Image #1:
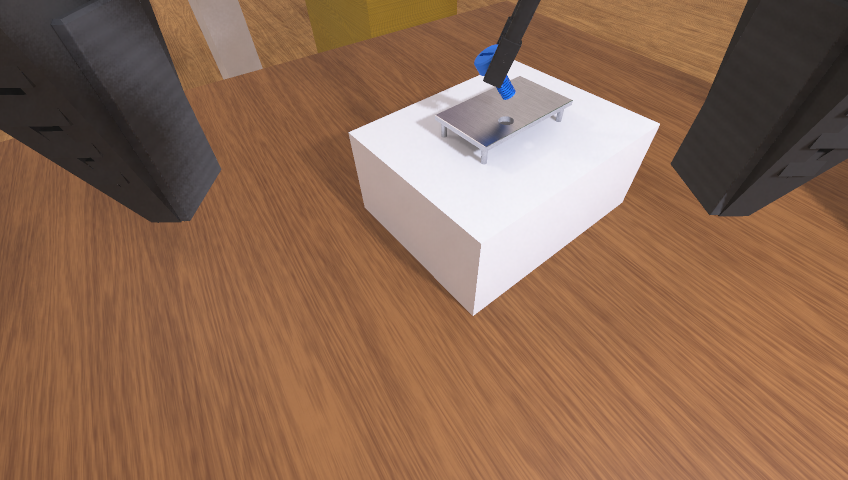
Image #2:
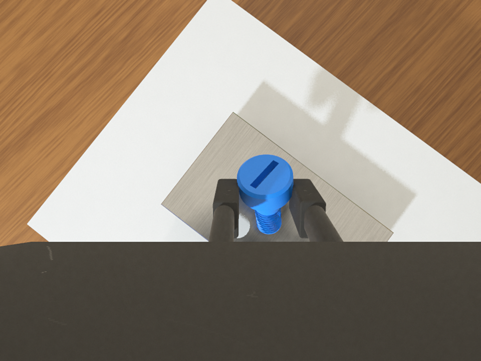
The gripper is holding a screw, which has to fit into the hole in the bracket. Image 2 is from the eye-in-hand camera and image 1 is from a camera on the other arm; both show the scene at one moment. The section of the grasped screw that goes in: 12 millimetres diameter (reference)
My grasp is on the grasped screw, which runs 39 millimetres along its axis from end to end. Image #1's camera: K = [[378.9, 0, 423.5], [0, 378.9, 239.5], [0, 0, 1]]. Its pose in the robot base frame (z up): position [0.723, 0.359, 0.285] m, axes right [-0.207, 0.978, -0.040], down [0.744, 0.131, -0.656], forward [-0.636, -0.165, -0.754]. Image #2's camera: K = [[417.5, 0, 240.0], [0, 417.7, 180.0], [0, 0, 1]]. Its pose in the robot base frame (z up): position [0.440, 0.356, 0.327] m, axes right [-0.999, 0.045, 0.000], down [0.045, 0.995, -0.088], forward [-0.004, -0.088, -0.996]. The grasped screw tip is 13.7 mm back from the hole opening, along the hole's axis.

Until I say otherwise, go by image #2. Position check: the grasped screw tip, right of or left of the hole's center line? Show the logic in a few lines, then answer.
Tip at (269, 223), hole at (237, 225)
Gap along the axis ≈ 13.7 mm
Pushed straight in, it lands at (267, 223)
Its miss has a component of 30.0 px right
Scale that way ≈ 1.97 px/mm
Offset = 30.0 / 1.97 = 15.2 mm
=> Right
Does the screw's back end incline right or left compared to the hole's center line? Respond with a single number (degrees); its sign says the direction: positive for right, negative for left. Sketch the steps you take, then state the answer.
Tip at (269, 223)
30 mm back along its center line: (265, 186)
If it were straight, that would be at (274, 224)
The difference has a component of 7.3 px left
At about 2.44 px/mm, that's 7.3 / 2.44 = 3.0 mm
Its back end leans asin(3.0 / 30) = 6° that way, so its tip points right
=> -6
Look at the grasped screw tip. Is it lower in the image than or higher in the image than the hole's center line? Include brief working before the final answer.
Tip at (269, 223), hole at (237, 225)
Gap along the axis ≈ 13.7 mm
Pushed straight in, it lands at (267, 223)
Its miss has a component of 2.2 px up in the image
Scale that way ≈ 1.98 px/mm
Offset = 2.2 / 1.98 = 1.1 mm
=> Higher
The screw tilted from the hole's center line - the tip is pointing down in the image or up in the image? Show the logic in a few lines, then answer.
Tip at (269, 223)
30 mm back along its center line: (265, 186)
If it were straight, that would be at (274, 224)
The difference has a component of 38.6 px up in the image
At about 2.44 px/mm, that's 38.6 / 2.44 = 15.8 mm
Its back end leans asin(15.8 / 30) = 32° that way, so its tip points down in the image
=> Down
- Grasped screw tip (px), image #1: (509, 95)
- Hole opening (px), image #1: (506, 120)
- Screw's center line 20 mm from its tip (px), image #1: (497, 74)
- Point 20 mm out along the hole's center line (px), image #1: (509, 97)
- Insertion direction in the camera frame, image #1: [0.04, 0.66, 0.75]
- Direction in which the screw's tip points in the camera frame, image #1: [0.57, 0.57, 0.60]
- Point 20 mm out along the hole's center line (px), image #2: (236, 226)
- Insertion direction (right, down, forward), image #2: [0.00, 0.09, 1.00]
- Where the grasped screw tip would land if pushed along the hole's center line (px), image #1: (506, 110)
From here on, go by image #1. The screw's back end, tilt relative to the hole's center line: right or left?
Left
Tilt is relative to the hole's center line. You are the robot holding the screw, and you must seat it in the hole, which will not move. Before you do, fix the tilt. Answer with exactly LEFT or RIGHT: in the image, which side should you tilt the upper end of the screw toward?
RIGHT
